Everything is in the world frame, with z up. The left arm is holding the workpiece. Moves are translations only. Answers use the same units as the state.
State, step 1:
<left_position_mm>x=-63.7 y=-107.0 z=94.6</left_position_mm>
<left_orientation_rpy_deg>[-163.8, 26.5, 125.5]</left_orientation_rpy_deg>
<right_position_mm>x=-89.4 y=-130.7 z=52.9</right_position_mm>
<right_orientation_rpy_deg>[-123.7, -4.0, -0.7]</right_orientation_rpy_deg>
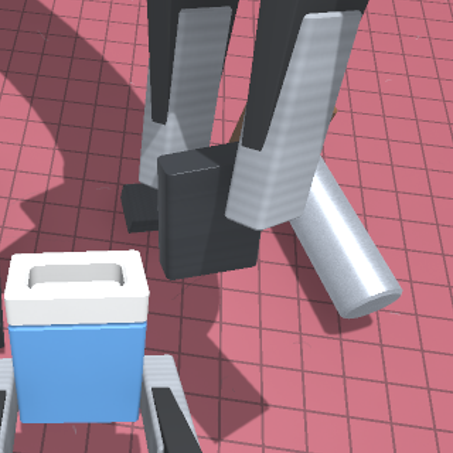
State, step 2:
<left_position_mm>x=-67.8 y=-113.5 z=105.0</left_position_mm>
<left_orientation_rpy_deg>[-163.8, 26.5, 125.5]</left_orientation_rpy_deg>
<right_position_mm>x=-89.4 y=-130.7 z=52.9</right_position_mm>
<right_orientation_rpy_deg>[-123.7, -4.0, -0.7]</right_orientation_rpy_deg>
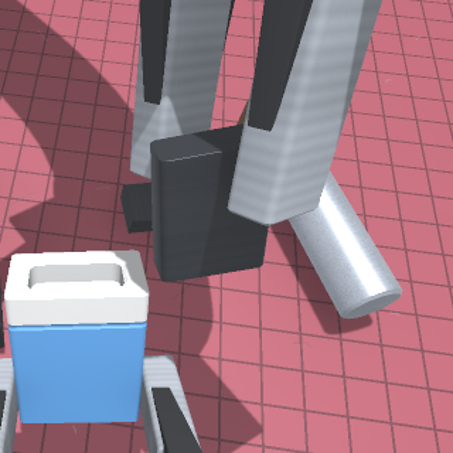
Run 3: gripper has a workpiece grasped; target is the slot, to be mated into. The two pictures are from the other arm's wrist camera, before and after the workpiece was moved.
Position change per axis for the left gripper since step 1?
x=-4.1 y=-6.5 z=10.4
